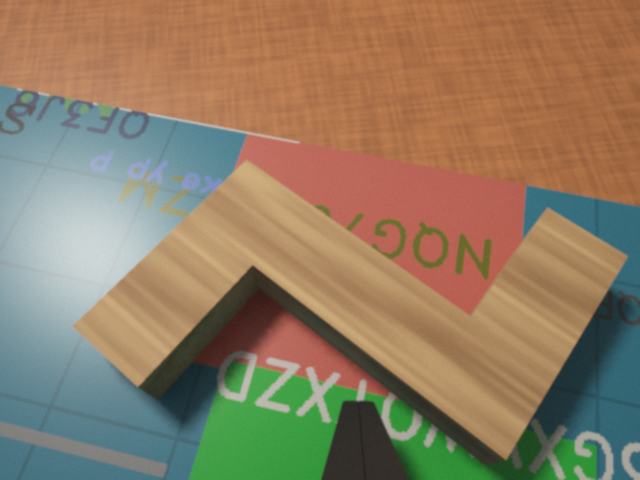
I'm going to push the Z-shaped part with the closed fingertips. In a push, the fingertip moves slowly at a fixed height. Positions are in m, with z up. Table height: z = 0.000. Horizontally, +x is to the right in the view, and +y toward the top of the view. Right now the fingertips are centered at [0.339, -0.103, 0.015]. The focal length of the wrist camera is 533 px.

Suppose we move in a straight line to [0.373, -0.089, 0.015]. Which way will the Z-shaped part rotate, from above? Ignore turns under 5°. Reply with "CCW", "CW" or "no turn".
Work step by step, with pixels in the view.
The push goes from [357, 411] to [477, 356].
In the view, it goes mostly right.
The center of mass is at [357, 301]. Projected to the push's height, it's at [358, 295].
The push's line passes below the center of mass.
Pushing right, below the center of mass, turns it counterclockwise.
Answer: CCW

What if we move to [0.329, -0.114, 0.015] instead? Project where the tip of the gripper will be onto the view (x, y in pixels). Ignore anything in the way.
[319, 454]

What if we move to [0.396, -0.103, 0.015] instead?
[572, 411]

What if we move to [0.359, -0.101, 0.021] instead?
[437, 398]

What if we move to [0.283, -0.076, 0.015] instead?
[159, 311]
